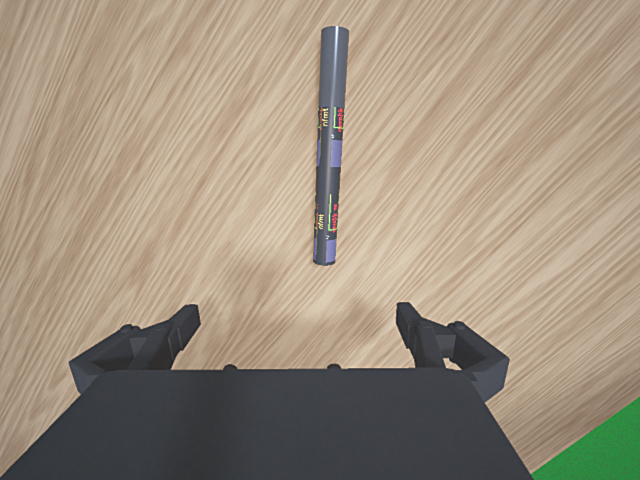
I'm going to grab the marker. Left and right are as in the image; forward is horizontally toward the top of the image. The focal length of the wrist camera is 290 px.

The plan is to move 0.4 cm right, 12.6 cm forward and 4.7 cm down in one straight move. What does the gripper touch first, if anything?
Nothing

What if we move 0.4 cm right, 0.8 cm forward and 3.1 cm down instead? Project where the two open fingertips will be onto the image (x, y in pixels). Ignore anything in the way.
(223, 275) and (390, 274)

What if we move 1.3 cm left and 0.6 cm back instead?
(176, 324) and (369, 322)

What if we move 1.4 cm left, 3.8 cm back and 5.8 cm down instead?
(217, 316) and (354, 315)

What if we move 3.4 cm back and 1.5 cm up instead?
(196, 388) and (397, 387)

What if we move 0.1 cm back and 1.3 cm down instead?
(208, 304) and (390, 302)

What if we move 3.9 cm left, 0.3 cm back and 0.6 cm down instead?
(134, 312) and (321, 310)
